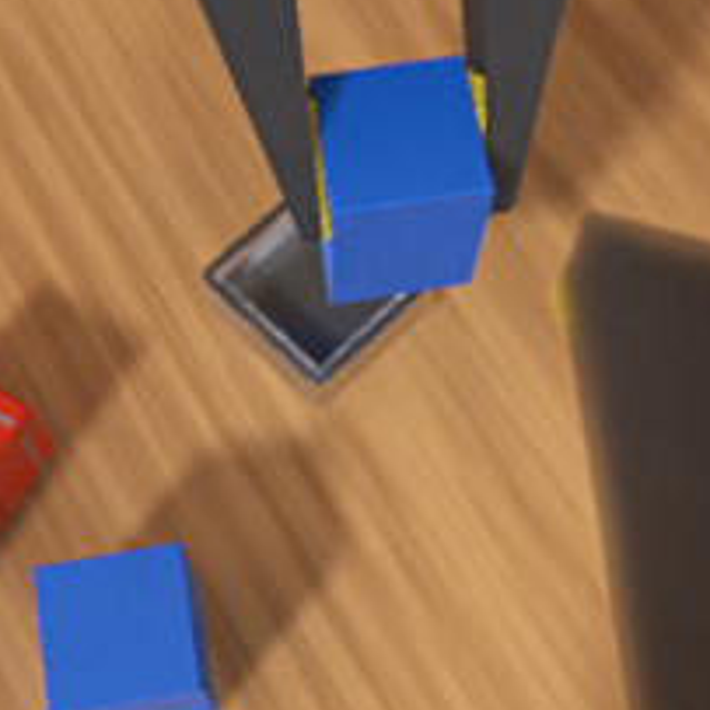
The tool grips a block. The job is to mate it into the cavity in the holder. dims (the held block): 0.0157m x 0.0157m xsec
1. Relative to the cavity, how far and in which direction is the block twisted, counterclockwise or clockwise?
It's twisted 35.4° clockwise.
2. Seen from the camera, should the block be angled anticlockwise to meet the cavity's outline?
Yes
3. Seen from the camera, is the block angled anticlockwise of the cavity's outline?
No
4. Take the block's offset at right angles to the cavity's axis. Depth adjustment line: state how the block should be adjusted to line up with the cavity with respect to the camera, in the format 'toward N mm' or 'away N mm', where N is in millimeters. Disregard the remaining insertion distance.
away 1.0 mm
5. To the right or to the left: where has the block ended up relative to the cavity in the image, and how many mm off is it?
To the right, 7.9 mm
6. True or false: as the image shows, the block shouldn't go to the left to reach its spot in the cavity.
False
